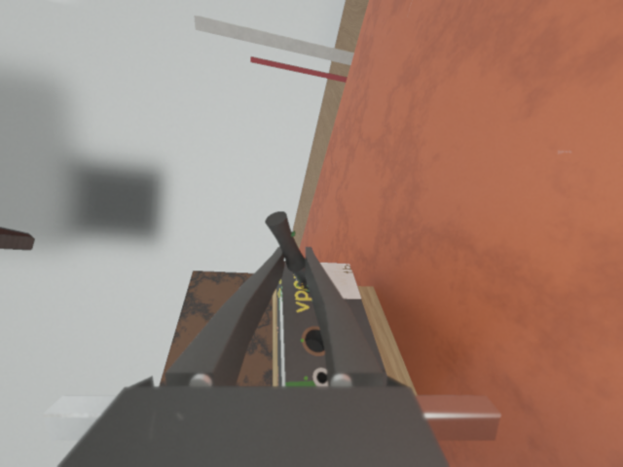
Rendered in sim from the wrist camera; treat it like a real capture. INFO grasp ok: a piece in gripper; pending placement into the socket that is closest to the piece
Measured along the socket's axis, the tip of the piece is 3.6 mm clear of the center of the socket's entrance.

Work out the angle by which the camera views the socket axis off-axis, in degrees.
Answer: 41°

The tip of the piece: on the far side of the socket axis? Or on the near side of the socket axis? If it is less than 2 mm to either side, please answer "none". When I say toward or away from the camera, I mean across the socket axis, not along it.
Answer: Far side

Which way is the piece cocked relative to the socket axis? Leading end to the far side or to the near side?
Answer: Far side

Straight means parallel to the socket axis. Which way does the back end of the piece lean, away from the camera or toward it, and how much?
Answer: Toward the camera, 8 degrees.

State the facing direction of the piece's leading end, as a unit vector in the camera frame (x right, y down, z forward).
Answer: [0.28, 0.75, 0.60]

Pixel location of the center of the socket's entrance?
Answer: (308, 286)

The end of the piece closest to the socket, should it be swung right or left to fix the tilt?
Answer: It should be swung left.

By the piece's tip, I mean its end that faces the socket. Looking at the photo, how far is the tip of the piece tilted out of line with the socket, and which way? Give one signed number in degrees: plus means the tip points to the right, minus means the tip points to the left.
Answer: 26°

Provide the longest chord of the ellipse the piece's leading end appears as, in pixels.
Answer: 13 px

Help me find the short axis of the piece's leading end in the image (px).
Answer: 10 px

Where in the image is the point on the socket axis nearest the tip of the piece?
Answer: (309, 283)

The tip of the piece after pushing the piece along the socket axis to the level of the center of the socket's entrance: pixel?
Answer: (302, 280)
